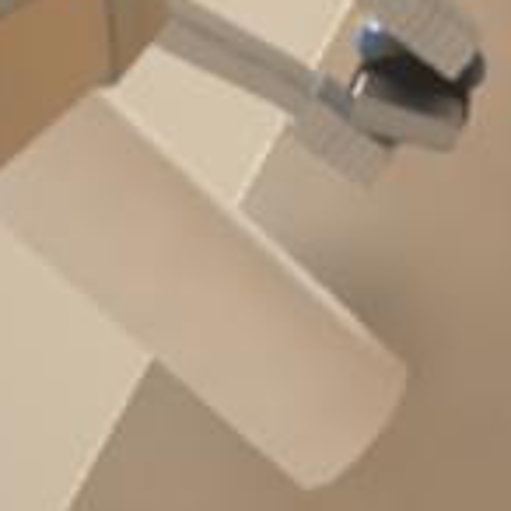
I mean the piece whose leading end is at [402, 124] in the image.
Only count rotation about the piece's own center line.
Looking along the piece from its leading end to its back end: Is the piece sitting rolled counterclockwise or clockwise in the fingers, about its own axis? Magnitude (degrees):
20 degrees counterclockwise
